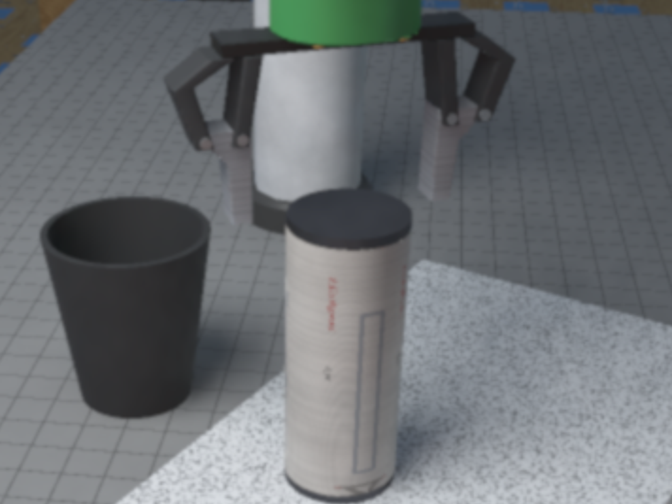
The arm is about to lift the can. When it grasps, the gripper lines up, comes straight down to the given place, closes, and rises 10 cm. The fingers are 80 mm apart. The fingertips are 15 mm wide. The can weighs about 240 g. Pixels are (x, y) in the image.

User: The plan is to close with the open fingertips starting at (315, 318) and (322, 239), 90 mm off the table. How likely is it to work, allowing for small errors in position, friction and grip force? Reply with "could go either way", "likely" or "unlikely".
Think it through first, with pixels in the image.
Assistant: Way in: a finger hits the can at (336, 226).
Answer: unlikely
